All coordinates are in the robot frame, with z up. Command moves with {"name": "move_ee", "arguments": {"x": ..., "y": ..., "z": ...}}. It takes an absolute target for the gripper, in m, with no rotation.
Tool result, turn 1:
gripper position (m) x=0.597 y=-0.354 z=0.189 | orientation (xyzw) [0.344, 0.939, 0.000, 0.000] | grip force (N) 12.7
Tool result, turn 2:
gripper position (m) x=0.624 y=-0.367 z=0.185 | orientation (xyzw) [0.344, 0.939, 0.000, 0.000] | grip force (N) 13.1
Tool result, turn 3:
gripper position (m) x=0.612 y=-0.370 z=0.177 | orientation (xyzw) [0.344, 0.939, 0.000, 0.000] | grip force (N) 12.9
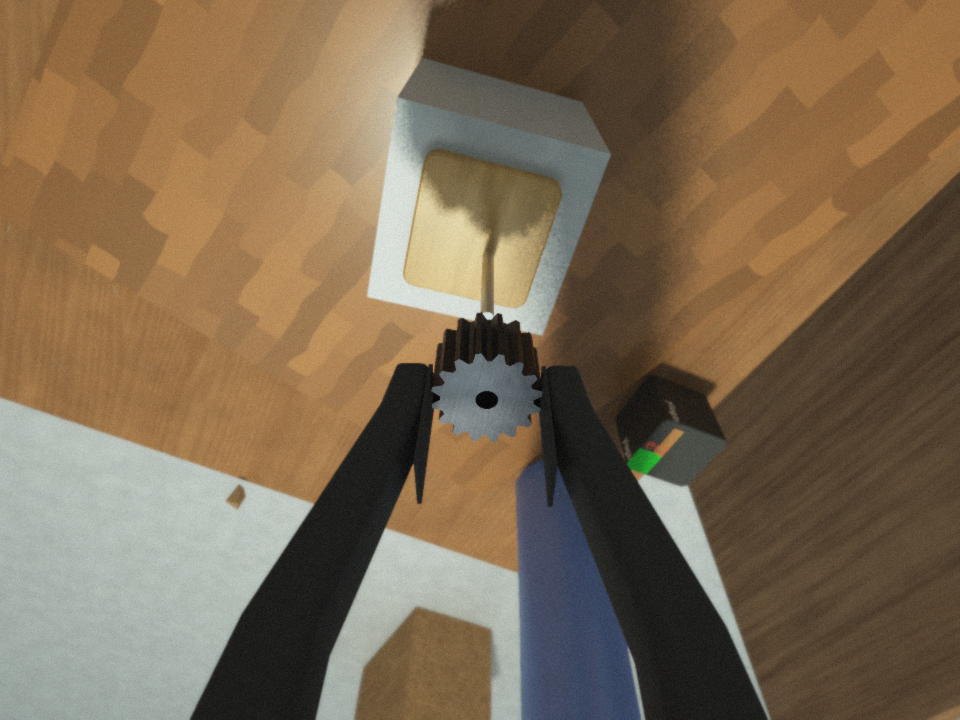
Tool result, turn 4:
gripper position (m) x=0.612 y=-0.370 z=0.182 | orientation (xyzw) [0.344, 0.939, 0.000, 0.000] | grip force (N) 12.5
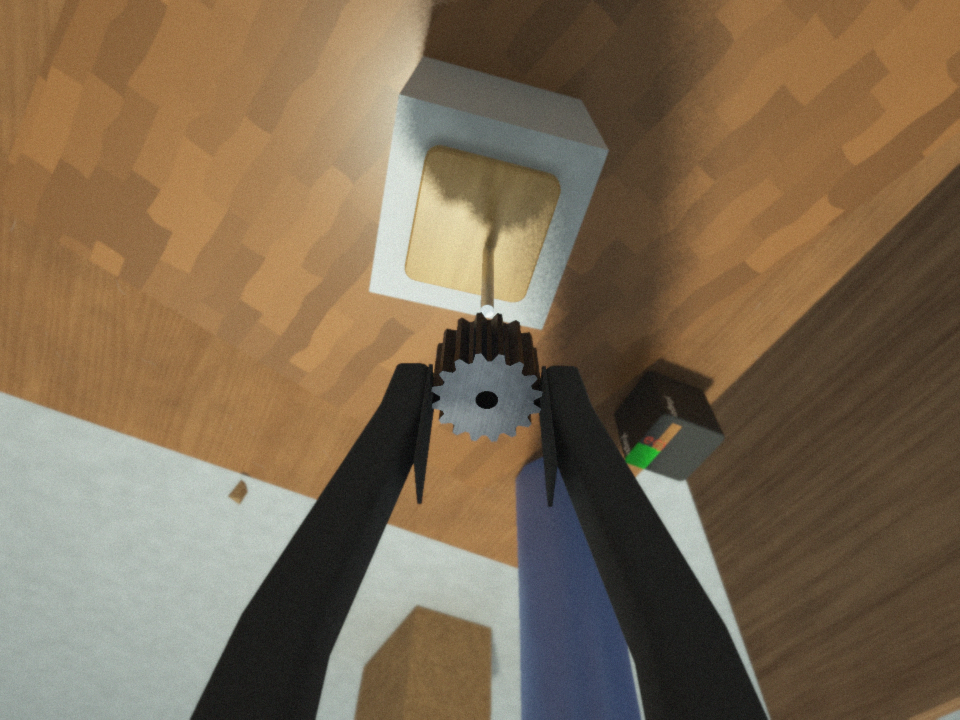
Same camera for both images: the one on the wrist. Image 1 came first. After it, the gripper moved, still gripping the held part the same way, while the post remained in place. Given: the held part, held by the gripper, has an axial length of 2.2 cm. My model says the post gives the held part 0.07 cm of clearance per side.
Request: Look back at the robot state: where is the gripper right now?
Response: x=0.612 y=-0.370 z=0.182

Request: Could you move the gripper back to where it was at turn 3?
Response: {"name": "move_ee", "arguments": {"x": 0.612, "y": -0.370, "z": 0.177}}
